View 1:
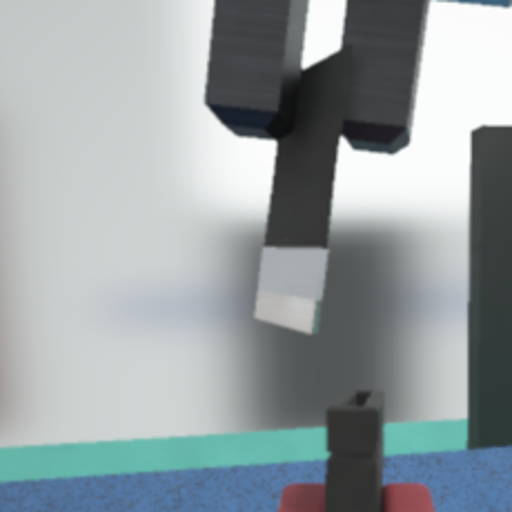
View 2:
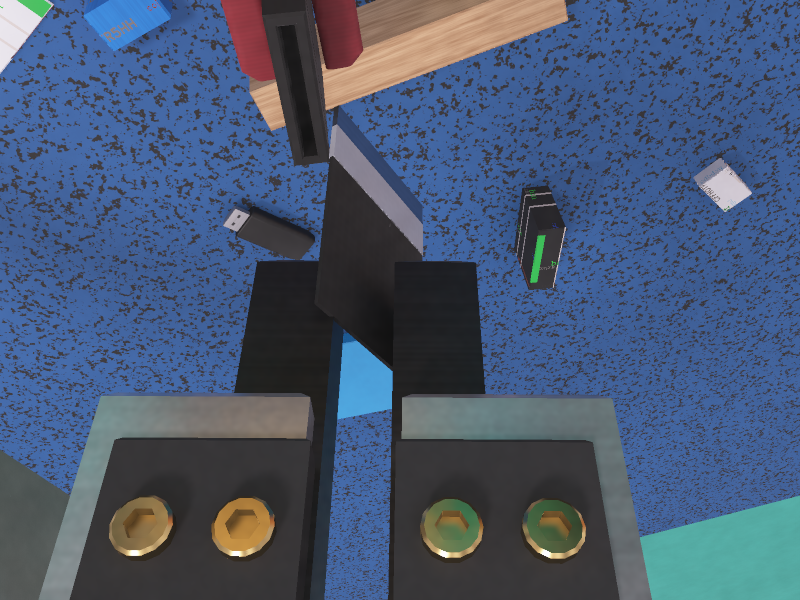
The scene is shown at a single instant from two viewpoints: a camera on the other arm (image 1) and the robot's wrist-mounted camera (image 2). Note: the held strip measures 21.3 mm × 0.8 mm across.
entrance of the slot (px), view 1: (359, 397)
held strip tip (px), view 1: (283, 325)
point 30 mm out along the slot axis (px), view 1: (362, 150)
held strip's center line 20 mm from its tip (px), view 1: (301, 169)
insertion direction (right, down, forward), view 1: [-0.01, 1.00, 0.08]
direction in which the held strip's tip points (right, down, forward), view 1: [-0.13, 0.98, 0.14]
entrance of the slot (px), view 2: (299, 97)
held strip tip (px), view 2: (381, 159)
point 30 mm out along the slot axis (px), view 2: (309, 261)
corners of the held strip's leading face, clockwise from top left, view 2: (334, 108), (339, 105), (422, 204), (417, 206)
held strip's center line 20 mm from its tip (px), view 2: (377, 266)
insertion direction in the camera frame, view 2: [-0.12, -0.80, 0.58]
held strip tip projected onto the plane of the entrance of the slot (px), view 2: (375, 118)
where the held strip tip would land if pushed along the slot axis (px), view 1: (282, 392)

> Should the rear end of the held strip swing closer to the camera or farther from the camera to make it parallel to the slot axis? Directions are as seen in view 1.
farther

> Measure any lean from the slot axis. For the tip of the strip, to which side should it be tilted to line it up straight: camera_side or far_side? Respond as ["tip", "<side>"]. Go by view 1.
["tip", "camera_side"]

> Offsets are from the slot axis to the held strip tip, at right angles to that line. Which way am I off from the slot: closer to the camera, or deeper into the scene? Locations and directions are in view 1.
Deeper into the scene.

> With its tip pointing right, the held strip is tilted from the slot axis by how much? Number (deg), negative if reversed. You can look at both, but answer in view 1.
-7

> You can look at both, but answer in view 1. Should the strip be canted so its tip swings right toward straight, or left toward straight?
Right

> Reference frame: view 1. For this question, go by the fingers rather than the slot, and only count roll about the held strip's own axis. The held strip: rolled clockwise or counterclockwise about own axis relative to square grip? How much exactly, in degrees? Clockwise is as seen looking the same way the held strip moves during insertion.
32 degrees counterclockwise

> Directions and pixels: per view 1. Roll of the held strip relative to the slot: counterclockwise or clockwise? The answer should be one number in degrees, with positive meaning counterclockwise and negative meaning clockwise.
30

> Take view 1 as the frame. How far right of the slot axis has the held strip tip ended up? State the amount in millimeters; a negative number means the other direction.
-10

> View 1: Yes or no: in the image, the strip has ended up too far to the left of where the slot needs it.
Yes
